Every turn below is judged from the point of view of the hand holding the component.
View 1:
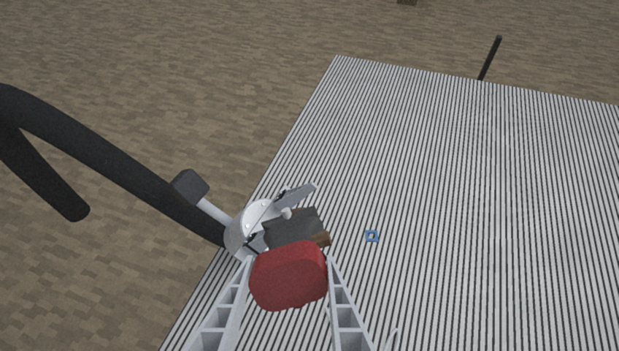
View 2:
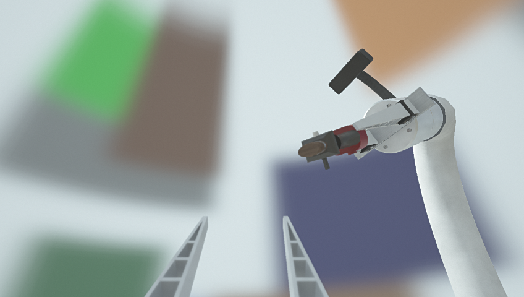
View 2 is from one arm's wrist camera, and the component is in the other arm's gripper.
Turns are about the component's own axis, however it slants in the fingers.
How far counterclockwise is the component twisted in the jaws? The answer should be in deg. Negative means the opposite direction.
20

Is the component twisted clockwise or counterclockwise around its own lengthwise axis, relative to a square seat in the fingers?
counterclockwise

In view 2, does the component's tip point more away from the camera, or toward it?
toward
